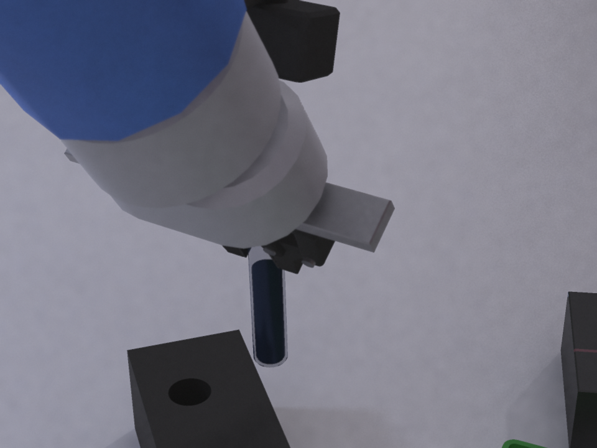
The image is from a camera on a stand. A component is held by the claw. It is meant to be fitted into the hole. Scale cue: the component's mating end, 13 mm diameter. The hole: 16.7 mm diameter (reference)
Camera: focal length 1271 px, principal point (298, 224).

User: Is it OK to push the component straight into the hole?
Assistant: No. Move the component 31 mm left and 5 mm away from the camera. Then guide it straight in.
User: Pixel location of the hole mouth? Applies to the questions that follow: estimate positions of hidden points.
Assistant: (189, 391)
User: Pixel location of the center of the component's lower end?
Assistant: (270, 357)
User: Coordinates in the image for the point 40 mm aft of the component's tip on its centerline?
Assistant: (266, 269)
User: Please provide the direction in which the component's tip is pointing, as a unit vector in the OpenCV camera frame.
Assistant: [0.02, 0.85, 0.52]
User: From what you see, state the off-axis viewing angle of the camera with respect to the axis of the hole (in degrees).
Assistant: 51°
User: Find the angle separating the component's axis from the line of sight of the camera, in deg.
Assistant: 53°
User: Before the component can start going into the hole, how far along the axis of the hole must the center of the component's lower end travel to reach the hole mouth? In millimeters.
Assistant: 18 mm
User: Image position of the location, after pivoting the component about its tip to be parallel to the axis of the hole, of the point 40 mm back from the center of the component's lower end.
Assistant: (268, 269)
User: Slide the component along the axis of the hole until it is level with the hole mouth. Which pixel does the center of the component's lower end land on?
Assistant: (271, 395)
